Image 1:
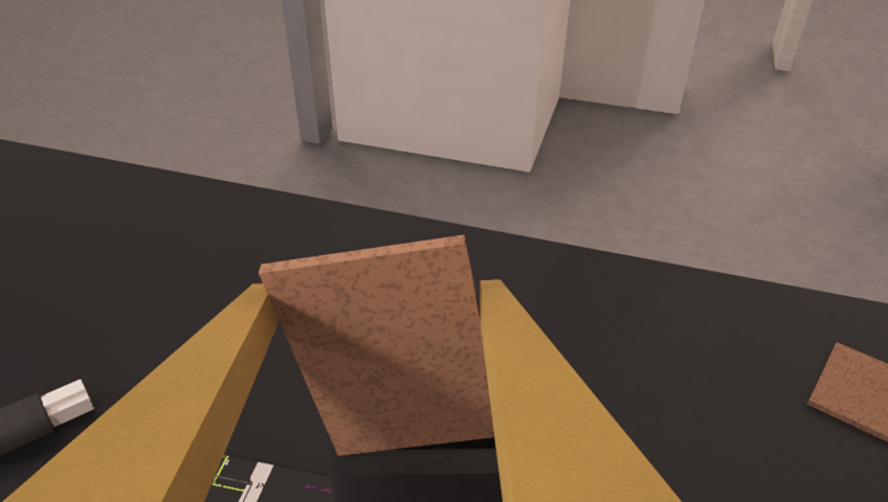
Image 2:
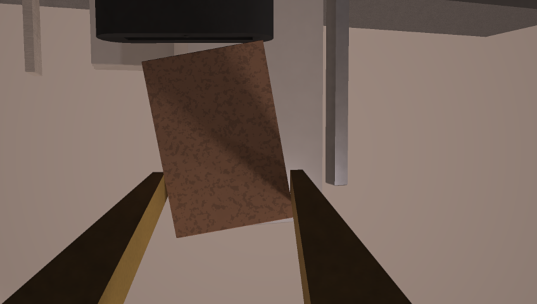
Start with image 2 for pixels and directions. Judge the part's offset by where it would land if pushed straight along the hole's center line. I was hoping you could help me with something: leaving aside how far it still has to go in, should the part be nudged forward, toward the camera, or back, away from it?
back

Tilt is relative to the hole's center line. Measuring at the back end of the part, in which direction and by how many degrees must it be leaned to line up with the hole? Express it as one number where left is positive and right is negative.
+10°

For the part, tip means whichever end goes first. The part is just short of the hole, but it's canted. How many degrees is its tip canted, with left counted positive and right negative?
+10°

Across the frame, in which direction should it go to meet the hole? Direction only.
left

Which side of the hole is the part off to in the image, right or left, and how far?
Right, 4.2 mm

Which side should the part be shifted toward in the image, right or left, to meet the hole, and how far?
Left, 4.2 mm
